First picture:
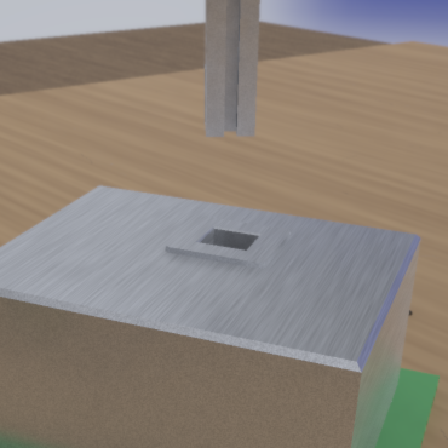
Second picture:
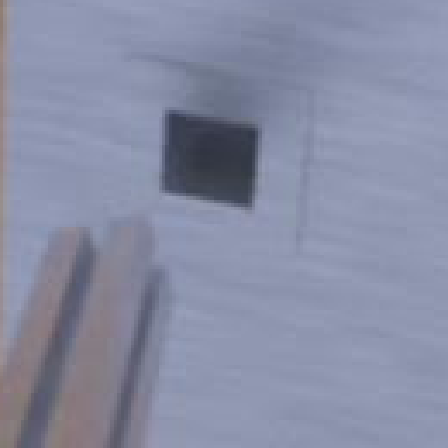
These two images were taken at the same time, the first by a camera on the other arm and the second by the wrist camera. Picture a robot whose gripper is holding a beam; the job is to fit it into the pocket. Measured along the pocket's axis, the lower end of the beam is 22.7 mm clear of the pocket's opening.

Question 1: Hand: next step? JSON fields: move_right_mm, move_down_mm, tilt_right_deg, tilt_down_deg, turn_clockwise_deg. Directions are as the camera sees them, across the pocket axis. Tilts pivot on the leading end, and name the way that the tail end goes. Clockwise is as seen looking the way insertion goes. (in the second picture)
{"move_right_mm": 5.2, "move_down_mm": -2.2, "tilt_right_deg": -8, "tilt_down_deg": -1, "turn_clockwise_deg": 22}
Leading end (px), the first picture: (229, 127)
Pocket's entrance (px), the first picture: (229, 237)
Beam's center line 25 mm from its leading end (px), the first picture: (231, 7)
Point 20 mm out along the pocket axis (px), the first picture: (235, 147)
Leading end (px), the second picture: (114, 263)
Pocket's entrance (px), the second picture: (210, 162)
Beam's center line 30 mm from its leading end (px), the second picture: (73, 411)
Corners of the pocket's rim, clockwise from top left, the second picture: (168, 112), (258, 129), (250, 211), (162, 194)
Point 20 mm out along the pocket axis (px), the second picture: (166, 234)
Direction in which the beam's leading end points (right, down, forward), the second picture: [-0.10, -0.54, 0.84]
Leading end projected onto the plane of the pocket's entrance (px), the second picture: (168, 179)
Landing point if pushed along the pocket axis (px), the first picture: (222, 229)
